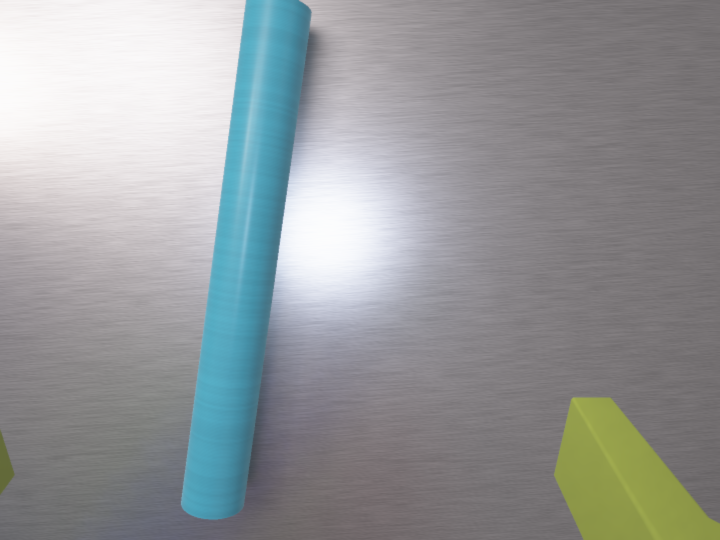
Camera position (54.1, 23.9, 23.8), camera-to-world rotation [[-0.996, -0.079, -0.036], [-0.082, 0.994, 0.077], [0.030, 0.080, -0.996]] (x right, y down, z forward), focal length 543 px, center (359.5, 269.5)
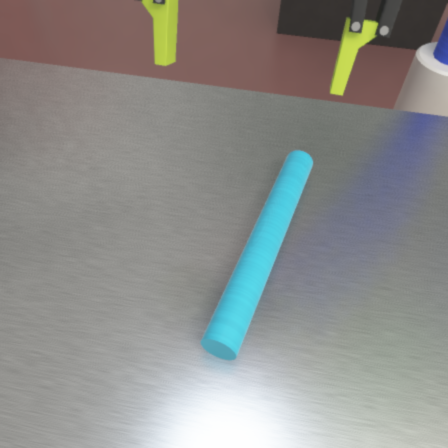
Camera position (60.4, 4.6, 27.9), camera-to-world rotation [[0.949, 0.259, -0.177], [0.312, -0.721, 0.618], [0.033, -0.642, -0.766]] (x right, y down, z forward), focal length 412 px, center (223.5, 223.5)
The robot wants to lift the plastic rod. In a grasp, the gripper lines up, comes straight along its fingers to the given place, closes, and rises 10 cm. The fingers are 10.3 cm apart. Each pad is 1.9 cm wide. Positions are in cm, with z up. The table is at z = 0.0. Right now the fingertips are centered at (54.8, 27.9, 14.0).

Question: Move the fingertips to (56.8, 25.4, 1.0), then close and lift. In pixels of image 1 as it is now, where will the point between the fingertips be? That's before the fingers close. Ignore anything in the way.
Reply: (276, 256)

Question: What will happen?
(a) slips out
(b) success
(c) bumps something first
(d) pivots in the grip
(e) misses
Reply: b
